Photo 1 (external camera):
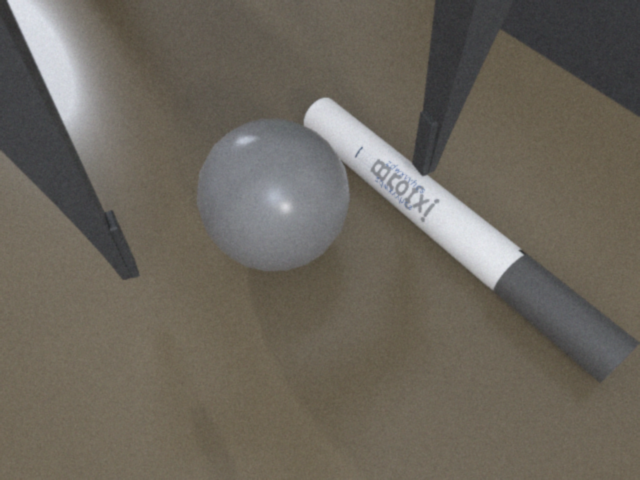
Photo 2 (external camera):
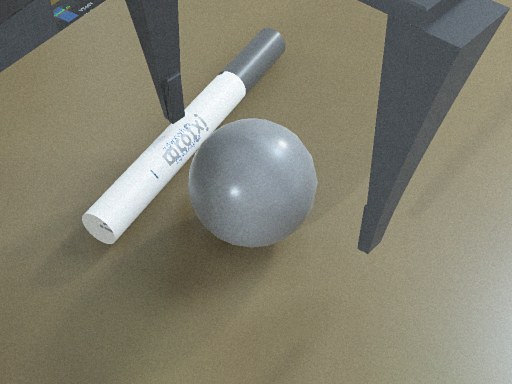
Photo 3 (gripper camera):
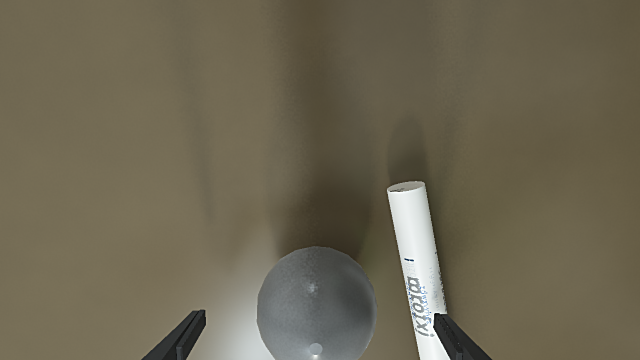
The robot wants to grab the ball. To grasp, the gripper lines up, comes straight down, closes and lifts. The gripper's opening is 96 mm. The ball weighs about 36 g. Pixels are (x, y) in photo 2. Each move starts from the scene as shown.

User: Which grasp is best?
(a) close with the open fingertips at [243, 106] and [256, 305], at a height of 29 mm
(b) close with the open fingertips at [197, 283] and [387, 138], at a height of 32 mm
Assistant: (a)
